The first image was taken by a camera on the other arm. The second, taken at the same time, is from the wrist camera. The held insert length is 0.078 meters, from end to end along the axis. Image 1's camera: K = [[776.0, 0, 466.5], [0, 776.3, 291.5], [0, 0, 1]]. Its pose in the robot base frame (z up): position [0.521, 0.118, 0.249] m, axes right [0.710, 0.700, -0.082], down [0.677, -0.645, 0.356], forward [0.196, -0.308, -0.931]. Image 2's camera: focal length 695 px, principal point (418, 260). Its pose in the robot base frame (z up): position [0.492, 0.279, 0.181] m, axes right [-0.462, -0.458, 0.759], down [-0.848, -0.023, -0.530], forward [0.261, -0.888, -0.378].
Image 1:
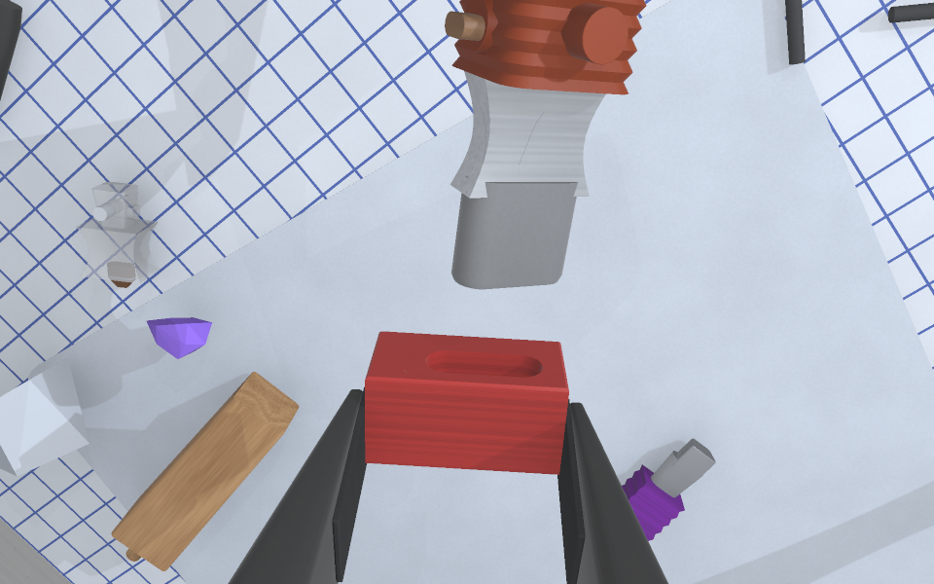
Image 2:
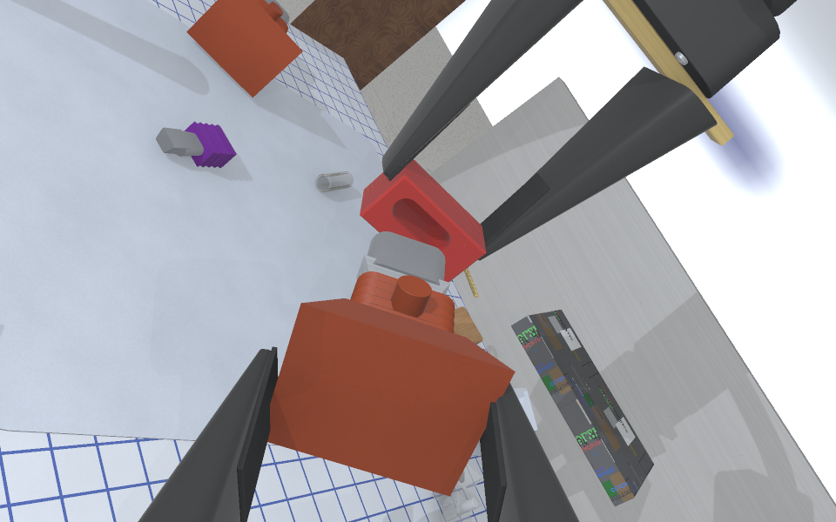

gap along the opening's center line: 19.5 mm

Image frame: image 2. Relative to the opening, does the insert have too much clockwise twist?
No.

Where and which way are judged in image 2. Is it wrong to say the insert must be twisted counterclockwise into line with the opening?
Yes
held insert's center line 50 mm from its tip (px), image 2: (393, 337)
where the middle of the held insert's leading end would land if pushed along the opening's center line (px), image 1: (500, 358)
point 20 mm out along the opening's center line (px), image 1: (489, 279)
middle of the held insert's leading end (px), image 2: (408, 251)
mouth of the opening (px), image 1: (484, 363)

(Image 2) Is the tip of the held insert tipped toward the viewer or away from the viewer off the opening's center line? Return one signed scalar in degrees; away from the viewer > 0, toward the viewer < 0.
2

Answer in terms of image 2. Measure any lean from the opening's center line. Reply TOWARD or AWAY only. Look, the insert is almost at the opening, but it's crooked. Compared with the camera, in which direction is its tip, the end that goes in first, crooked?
AWAY

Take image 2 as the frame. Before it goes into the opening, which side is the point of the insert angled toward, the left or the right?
It's angled toward the right.
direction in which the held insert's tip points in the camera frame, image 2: [0.07, -0.48, 0.87]

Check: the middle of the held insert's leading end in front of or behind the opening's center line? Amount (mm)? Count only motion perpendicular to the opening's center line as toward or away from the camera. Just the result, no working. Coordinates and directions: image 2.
in front, 0.8 mm

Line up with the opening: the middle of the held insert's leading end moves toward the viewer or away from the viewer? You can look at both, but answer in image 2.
away
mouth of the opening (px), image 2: (421, 225)
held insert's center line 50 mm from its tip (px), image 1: (545, 34)
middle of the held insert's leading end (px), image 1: (506, 278)

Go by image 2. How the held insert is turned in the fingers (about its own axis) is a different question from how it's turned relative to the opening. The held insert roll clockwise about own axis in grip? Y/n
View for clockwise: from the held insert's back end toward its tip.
yes

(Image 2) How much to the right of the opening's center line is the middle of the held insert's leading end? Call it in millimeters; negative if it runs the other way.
-4.4
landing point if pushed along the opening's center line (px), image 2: (409, 223)

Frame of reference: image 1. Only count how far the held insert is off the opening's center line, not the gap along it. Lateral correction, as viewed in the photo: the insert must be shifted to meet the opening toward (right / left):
Left
